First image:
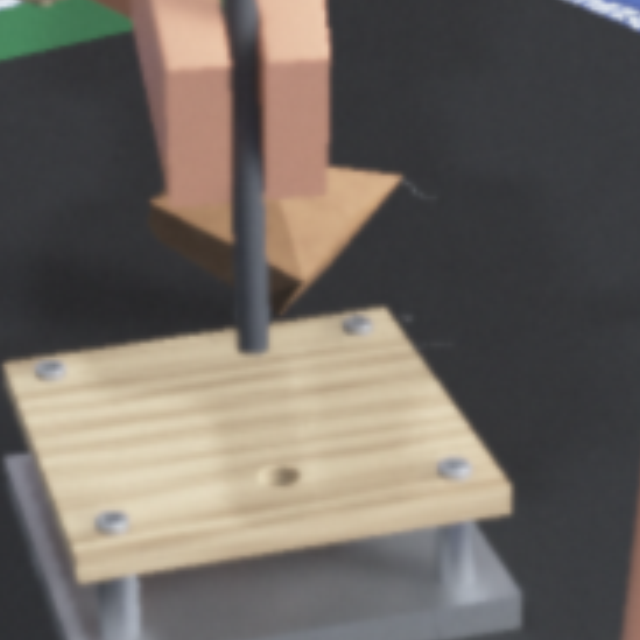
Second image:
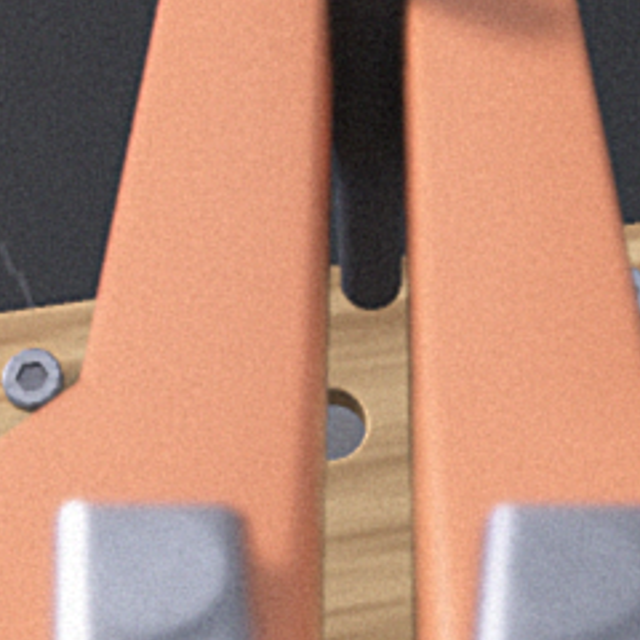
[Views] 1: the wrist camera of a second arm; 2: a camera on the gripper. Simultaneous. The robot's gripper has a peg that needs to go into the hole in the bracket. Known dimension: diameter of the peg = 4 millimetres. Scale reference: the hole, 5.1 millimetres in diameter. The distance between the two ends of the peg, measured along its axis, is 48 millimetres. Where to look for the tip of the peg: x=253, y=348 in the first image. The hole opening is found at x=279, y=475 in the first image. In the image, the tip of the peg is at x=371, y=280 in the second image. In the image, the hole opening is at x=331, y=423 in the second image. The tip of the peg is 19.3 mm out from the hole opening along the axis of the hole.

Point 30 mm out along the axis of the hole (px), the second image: x=325, y=259
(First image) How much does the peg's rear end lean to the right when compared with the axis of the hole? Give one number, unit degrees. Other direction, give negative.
0
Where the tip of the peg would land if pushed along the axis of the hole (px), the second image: x=370, y=383
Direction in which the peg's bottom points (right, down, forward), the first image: [0.04, 0.90, 0.43]
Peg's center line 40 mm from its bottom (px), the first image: x=241, y=31
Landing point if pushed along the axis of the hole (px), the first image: x=259, y=489
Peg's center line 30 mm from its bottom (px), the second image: x=368, y=64
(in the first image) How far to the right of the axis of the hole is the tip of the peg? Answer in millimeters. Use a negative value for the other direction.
-3
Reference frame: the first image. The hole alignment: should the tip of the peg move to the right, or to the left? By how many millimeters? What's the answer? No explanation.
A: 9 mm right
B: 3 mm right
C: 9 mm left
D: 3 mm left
B
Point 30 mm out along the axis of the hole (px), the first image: x=270, y=255
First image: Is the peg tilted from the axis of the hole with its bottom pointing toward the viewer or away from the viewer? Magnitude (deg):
0°
